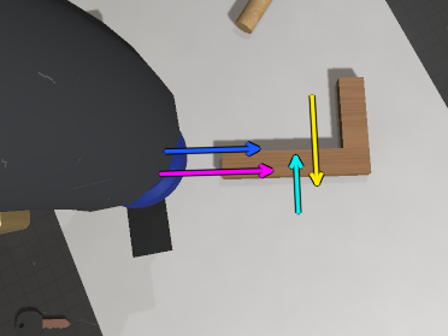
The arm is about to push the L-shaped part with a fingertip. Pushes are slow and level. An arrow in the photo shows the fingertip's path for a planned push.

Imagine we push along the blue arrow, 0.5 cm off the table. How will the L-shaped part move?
It slides along with almost no turn.
